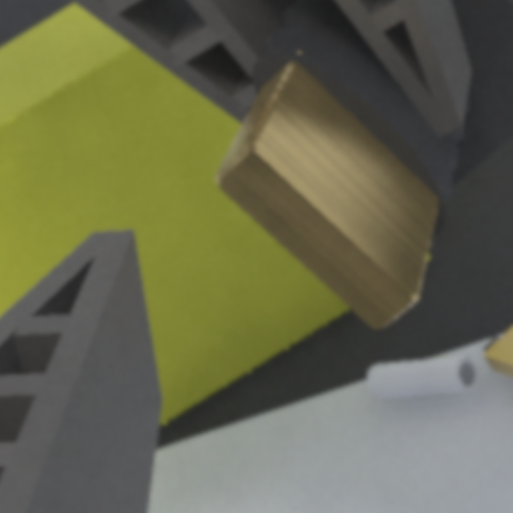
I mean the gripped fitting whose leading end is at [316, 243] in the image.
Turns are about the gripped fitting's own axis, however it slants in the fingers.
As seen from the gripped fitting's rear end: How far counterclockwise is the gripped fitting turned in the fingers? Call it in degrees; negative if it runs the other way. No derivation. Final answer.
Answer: -12
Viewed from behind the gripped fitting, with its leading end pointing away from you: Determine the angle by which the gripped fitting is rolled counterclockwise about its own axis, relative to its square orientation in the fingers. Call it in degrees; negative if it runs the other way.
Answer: -12
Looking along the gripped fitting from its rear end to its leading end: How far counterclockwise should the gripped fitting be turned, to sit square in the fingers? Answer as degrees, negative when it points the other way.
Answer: 12
